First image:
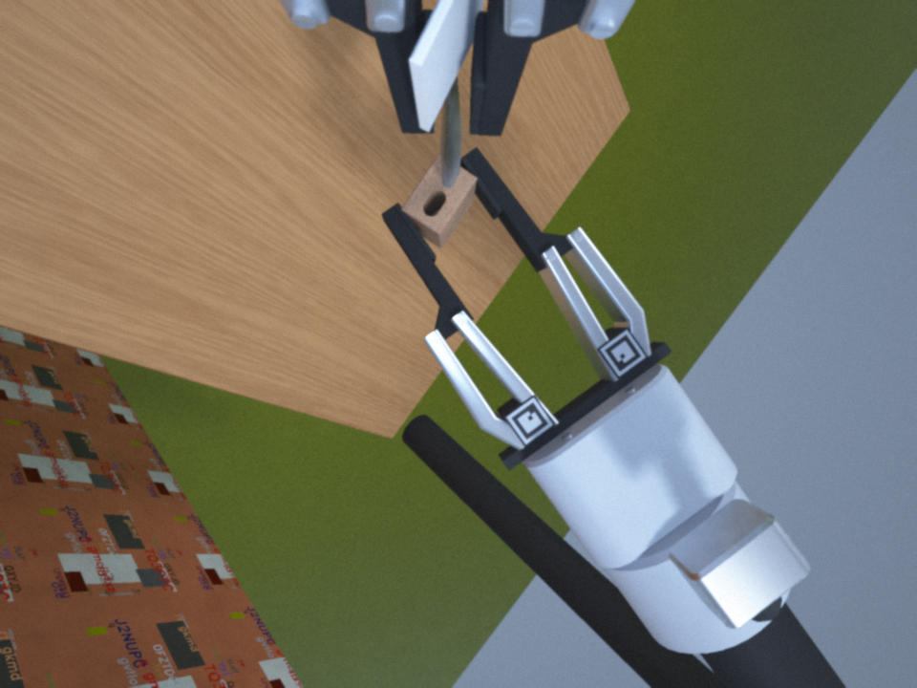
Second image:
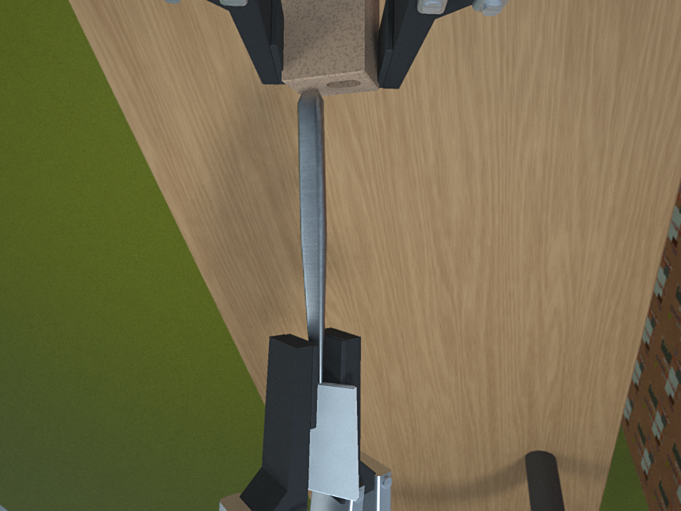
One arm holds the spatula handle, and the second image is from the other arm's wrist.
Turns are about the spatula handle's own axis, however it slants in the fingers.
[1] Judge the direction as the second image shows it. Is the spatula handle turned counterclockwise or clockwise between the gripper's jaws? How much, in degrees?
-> 25.2° clockwise

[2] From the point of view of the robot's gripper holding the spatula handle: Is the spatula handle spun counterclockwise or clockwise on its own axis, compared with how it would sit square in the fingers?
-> clockwise

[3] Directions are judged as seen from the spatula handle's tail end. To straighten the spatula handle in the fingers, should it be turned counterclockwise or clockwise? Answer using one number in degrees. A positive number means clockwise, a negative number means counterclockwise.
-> -25.2
